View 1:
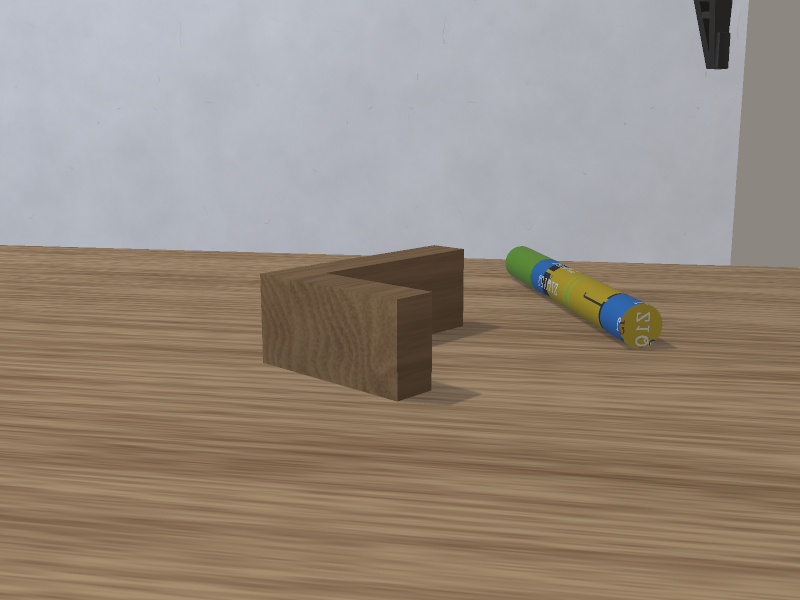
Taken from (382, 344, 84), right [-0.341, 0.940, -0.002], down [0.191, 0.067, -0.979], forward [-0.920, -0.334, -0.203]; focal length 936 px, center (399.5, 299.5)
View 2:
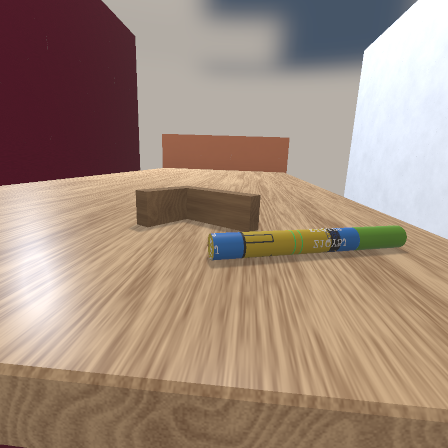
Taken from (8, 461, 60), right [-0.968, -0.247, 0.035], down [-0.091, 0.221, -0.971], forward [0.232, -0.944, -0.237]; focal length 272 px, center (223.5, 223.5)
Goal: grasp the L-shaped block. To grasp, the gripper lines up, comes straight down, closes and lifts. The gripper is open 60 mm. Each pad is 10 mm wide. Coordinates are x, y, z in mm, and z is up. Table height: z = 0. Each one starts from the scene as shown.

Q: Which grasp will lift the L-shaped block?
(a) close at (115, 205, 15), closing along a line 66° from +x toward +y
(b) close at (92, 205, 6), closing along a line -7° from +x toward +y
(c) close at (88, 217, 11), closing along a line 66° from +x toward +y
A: (c)

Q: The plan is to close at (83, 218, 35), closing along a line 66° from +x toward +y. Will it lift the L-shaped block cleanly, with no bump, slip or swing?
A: No

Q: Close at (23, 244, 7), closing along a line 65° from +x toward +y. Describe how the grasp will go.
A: The fingers miss it, and close on air.
